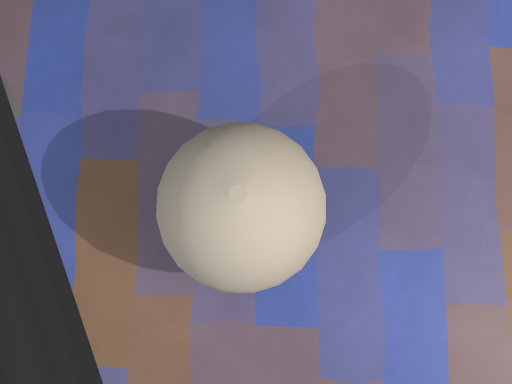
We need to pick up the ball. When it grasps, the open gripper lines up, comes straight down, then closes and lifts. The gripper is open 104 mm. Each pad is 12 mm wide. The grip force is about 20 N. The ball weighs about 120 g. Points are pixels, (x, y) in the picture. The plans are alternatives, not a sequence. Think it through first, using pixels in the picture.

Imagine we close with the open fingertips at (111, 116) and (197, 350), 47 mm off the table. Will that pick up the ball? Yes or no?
Way in: clear.
The fingers overlap it by 8 mm from their tips.
They only catch its edge, so the first finger pushes it aside.
Answer: No

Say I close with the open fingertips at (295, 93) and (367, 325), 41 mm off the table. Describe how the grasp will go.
Way in: clear.
The fingers overlap it by 15 mm from their tips.
They only catch its edge, so the first finger pushes it aside.
Answer: A finger catches its edge, and pushes it aside.
